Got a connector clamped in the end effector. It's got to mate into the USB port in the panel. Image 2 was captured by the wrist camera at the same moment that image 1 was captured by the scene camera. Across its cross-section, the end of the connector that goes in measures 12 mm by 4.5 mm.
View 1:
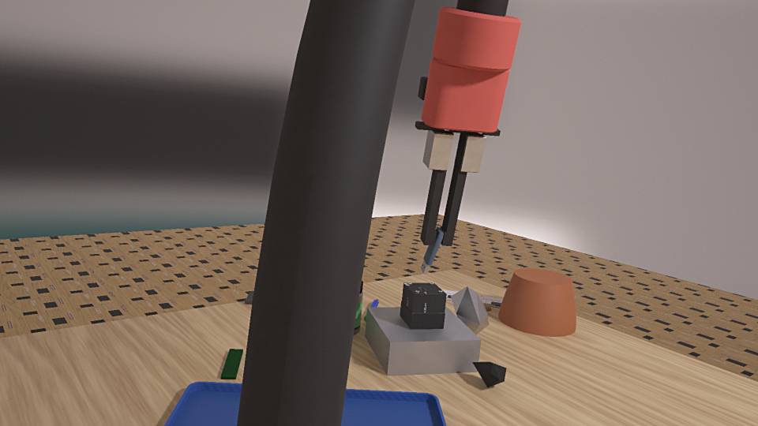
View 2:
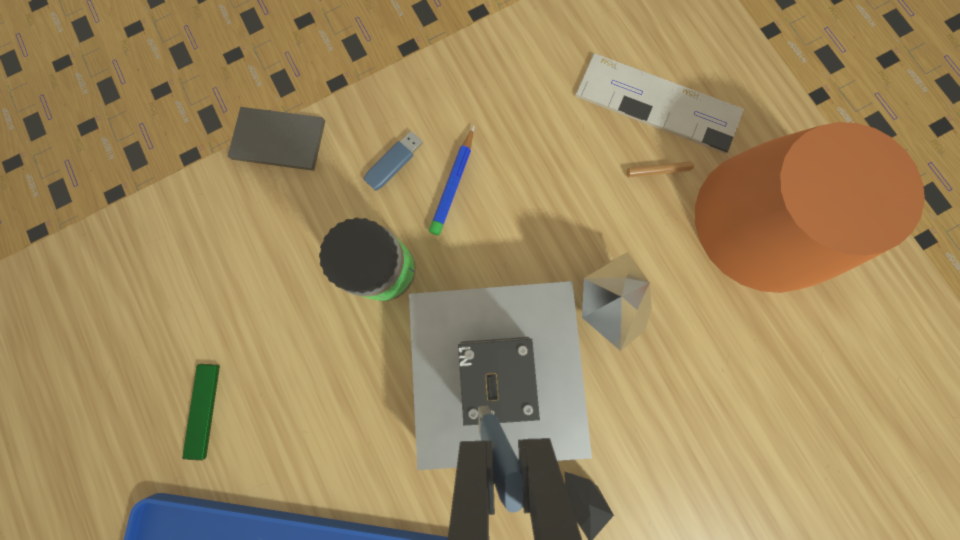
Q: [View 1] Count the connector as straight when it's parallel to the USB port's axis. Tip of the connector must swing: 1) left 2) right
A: 2

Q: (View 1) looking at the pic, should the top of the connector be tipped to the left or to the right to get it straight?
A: left

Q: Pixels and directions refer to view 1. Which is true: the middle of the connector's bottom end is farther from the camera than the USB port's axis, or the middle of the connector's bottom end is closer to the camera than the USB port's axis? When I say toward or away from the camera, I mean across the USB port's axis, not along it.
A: Closer

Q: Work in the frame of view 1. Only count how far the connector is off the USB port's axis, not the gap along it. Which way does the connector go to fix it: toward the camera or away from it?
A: Away from the camera, 11.0 mm.

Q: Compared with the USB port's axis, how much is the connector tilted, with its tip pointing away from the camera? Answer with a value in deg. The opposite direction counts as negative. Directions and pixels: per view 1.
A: 9

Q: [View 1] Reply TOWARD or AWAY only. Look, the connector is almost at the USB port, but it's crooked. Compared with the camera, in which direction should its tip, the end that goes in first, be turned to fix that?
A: TOWARD

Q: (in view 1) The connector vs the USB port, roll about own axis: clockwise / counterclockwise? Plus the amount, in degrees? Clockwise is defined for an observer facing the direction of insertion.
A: Clockwise, 2°

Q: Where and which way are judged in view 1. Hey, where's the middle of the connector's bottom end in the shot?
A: [423, 271]

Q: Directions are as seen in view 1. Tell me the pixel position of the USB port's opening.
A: [422, 288]

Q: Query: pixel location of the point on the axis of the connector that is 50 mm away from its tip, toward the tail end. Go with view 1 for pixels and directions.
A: [440, 231]

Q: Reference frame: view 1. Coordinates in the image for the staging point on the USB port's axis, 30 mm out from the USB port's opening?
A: [425, 262]

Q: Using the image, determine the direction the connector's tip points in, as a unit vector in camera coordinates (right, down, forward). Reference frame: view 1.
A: [-0.32, 0.88, 0.35]

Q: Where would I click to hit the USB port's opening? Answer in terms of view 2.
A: [491, 387]

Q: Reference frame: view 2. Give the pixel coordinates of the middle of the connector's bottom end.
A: [483, 419]

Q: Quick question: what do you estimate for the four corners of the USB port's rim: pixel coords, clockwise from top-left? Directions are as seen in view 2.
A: [486, 374], [495, 373], [498, 399], [487, 400]

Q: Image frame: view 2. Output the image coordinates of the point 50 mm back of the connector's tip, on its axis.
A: [513, 490]

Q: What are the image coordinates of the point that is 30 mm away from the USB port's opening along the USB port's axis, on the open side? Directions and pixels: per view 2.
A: [492, 397]

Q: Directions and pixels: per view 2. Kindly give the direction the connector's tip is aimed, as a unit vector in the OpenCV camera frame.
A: [-0.18, -0.07, 0.98]

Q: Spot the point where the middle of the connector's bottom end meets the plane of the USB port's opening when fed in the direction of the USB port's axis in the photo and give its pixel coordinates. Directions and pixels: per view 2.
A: [484, 408]

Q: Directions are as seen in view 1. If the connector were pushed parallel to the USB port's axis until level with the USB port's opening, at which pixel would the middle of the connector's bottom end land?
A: [421, 291]
